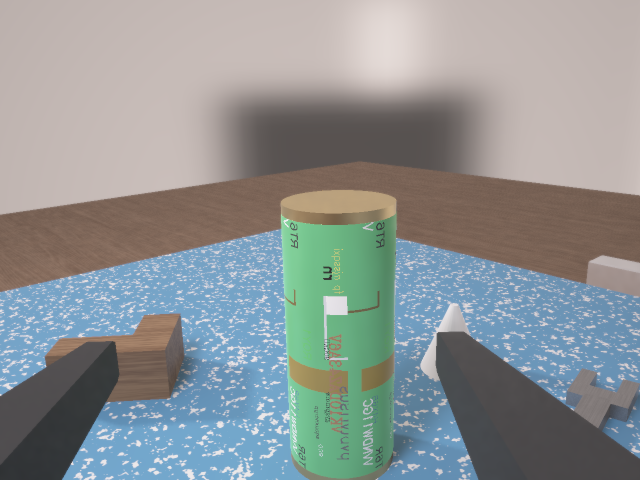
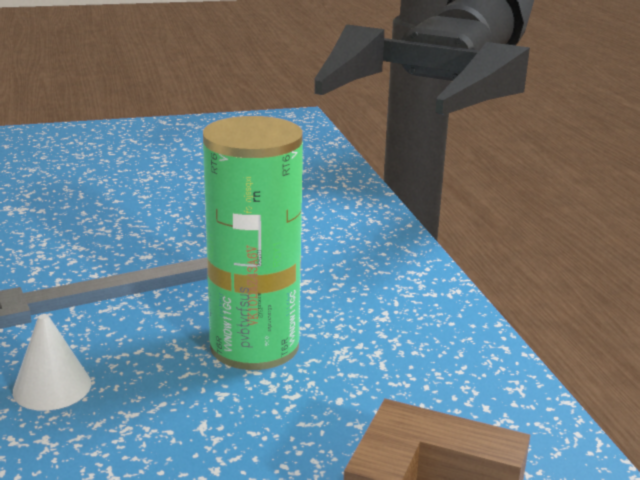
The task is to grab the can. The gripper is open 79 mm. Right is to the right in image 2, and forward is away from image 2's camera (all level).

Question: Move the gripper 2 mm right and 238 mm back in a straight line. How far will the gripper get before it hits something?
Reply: All the way
